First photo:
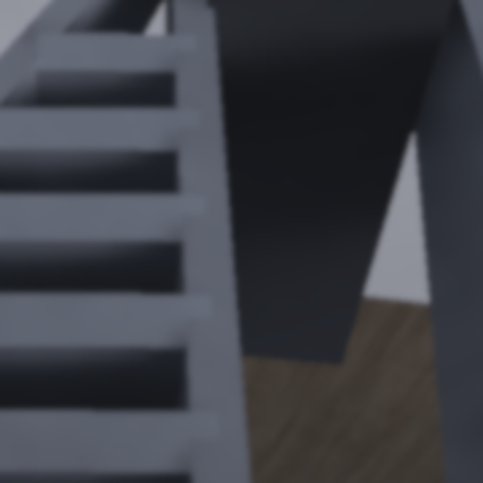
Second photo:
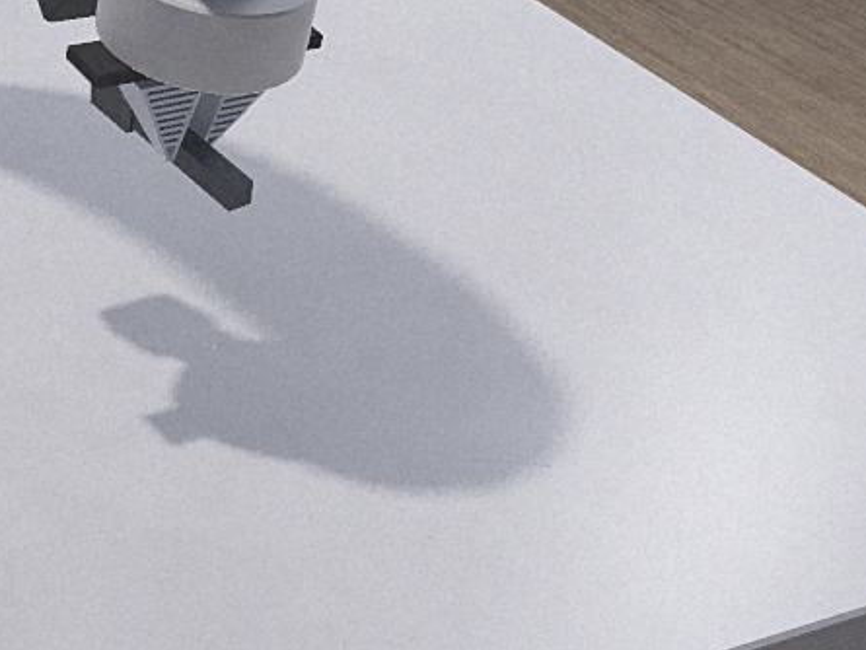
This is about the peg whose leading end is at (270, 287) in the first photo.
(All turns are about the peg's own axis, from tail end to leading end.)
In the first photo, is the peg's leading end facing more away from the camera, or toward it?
Away

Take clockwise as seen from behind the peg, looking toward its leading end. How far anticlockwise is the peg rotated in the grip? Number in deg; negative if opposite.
-5
